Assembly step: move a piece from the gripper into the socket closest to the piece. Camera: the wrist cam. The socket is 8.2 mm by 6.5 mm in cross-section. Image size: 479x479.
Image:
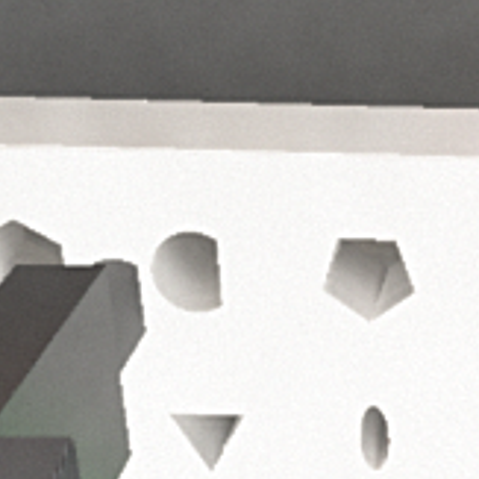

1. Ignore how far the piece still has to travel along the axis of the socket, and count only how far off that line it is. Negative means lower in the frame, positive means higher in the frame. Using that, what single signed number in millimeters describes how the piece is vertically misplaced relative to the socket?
+0.8 mm
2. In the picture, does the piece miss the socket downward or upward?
It misses upward in the picture.
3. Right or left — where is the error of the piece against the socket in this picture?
Left
